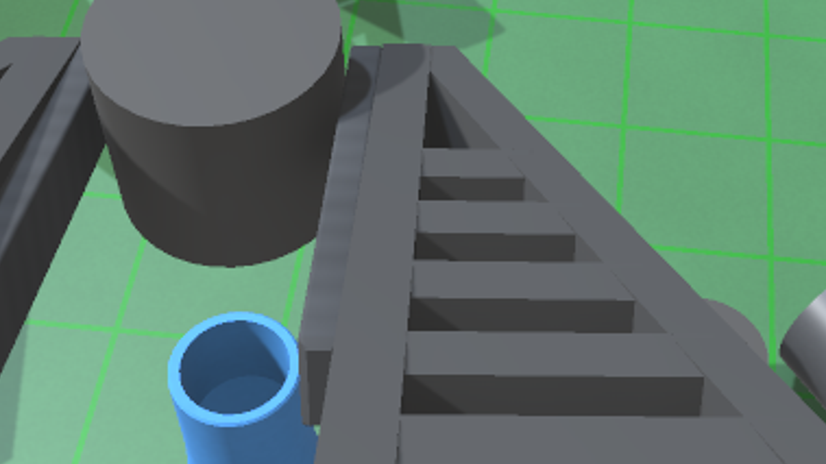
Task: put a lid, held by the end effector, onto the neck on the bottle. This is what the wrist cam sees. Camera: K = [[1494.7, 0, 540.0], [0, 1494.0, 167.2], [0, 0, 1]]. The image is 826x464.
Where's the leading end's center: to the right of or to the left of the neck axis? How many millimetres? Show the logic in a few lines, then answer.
Leading end at (238, 176), neck at (234, 366)
Gap along the axis ≈ 23.3 mm
Pushed straight on, it lands at (268, 343)
Its miss has a component of 37.0 px right
Scale that way ≈ 11.92 px/mm
Offset = 37.0 / 11.92 = 3.1 mm
So: 3.1 mm right

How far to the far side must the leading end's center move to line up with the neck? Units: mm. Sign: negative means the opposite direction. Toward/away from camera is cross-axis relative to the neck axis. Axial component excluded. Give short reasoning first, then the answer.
Leading end at (238, 176), neck at (234, 366)
Gap along the axis ≈ 23.3 mm
Pushed straight on, it lands at (268, 343)
Its miss has a component of 15.0 px to the far side
Scale that way ≈ 9.86 px/mm
Offset = 15.0 / 9.86 = 1.5 mm
So: -1.5

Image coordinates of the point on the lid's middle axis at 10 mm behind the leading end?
(222, 86)

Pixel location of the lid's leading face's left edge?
(122, 198)

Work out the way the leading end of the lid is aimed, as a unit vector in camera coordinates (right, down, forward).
[-0.05, 0.62, 0.78]

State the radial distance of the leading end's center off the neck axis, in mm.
3.5
